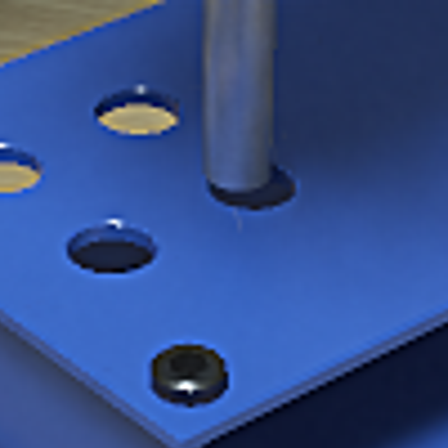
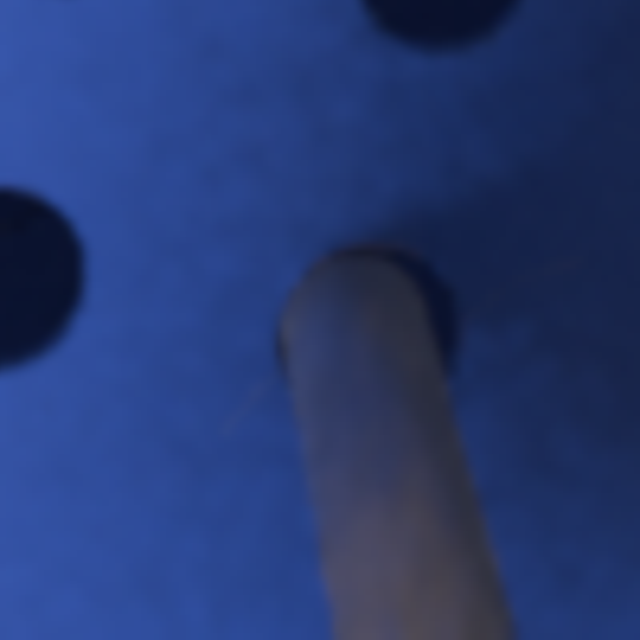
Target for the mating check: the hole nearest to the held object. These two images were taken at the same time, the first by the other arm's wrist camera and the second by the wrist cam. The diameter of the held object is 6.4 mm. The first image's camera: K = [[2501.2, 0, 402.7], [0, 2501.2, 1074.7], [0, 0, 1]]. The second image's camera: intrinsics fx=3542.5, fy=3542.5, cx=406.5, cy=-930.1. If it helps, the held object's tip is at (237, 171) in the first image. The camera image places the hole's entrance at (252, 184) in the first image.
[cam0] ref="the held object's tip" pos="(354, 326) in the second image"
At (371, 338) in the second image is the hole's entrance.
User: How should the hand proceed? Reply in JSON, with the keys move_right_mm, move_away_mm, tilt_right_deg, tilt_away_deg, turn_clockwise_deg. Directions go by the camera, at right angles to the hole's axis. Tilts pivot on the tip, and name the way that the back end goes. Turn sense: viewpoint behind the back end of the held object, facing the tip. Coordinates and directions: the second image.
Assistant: {"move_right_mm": 0.6, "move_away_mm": 1.3, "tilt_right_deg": 1, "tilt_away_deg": -1, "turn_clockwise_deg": 0}
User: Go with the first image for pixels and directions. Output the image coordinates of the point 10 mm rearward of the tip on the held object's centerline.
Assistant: (238, 72)
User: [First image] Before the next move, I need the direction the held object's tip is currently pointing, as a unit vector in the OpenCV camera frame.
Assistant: [-0.06, 0.62, 0.79]
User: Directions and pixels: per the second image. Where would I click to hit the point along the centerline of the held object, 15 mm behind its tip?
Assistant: (386, 467)
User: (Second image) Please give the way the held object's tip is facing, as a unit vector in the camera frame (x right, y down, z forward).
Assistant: [-0.10, -0.02, 0.99]
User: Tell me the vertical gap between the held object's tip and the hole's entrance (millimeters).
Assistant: 1.4
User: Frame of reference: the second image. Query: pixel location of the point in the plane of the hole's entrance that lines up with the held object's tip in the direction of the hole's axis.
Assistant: (351, 316)
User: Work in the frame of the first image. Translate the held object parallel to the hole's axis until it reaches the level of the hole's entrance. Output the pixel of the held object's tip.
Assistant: (237, 184)
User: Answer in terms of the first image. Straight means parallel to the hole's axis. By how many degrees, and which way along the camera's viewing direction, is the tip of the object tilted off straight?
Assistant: 2° away from the camera
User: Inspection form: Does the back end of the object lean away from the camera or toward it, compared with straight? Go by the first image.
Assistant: The back end leans 2° toward the camera.
